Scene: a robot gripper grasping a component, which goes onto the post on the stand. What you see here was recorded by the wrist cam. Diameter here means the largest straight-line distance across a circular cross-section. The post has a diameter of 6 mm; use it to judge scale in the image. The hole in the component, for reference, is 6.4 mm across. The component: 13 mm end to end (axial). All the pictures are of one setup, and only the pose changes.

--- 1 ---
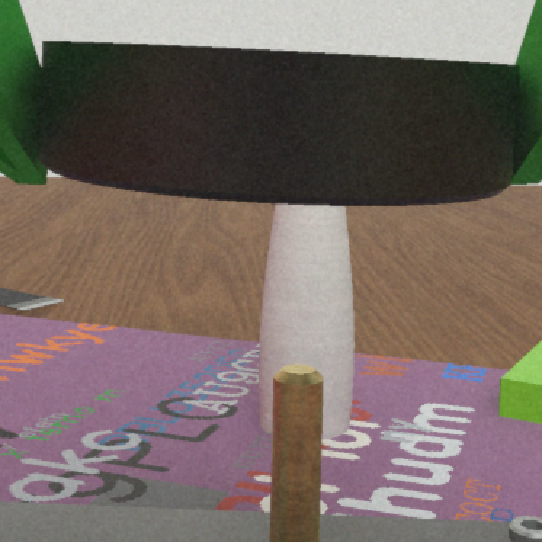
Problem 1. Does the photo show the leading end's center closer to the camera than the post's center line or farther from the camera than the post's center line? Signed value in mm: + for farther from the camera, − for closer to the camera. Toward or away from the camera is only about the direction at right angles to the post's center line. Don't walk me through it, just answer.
-7.2
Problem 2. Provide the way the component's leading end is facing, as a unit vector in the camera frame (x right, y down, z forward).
[-0.05, 0.99, 0.09]

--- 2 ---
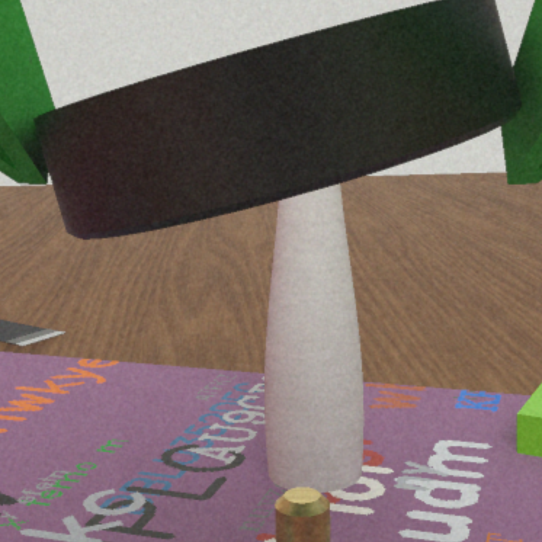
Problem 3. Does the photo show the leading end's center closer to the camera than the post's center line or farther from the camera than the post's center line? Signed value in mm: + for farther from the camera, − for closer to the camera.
3.9
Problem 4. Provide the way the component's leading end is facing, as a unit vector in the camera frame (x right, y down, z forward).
[0.27, 0.96, 0.06]

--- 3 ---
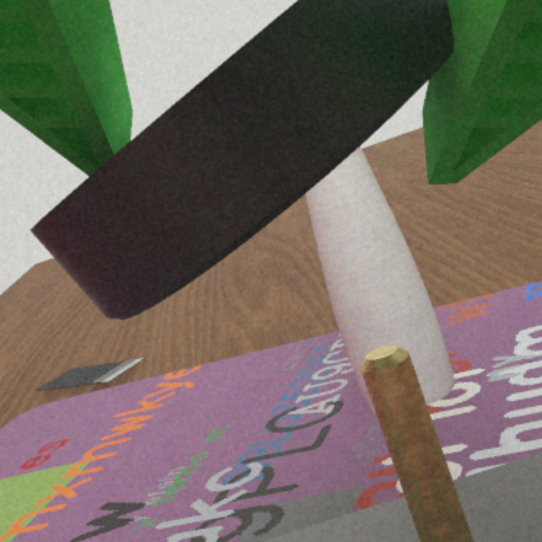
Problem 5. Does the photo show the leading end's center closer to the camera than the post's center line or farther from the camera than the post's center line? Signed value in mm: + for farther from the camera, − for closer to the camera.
-4.4
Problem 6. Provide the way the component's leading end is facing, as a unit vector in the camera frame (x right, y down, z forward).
[0.64, 0.76, 0.09]

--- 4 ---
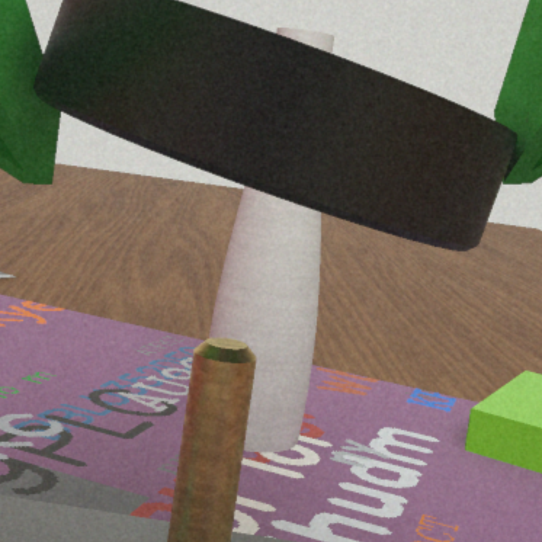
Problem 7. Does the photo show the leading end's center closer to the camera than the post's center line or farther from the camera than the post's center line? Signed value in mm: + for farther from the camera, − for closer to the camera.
15.6
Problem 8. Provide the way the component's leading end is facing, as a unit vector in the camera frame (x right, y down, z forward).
[-0.34, 0.94, 0.04]

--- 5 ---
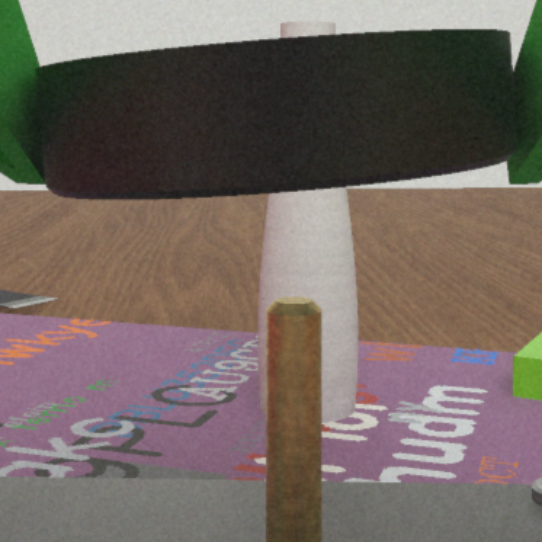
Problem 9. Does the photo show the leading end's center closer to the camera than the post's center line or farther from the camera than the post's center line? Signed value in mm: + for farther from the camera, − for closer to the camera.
4.0
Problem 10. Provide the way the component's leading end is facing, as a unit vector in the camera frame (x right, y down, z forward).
[0.08, 1.00, 0.05]

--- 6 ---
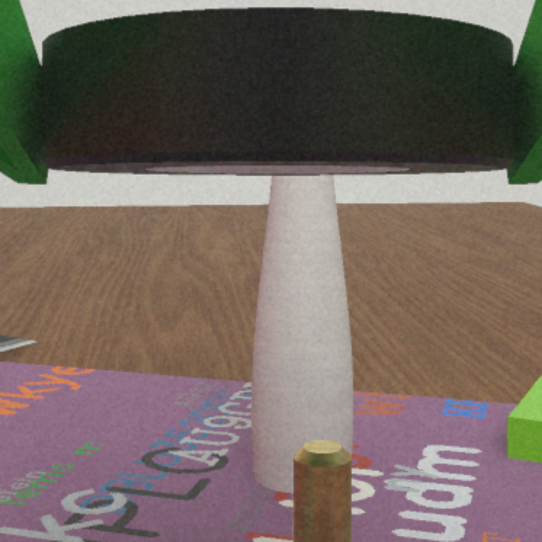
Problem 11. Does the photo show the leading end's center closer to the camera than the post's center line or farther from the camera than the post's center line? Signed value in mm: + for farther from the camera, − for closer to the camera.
7.8
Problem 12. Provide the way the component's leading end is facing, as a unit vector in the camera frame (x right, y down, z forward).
[0.00, 1.00, -0.05]

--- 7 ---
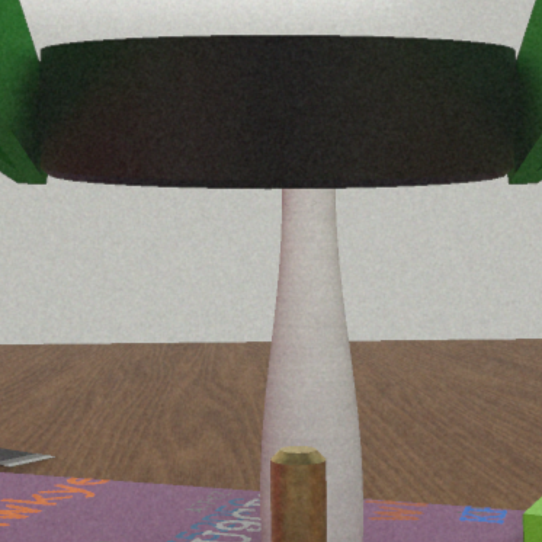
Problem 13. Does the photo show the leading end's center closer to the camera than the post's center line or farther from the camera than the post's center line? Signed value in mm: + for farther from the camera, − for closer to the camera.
-1.1
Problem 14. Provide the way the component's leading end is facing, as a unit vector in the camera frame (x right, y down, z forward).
[0.00, 1.00, 0.04]

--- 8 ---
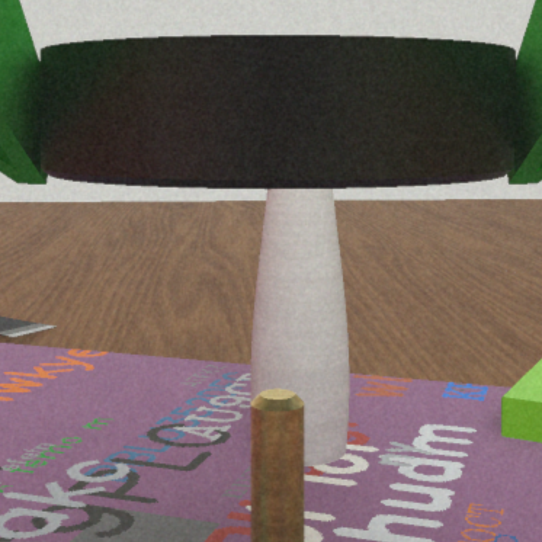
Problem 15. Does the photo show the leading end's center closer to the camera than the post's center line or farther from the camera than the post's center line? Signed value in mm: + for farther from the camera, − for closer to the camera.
0.0
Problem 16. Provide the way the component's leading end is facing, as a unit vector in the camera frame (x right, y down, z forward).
[0.00, 1.00, 0.04]
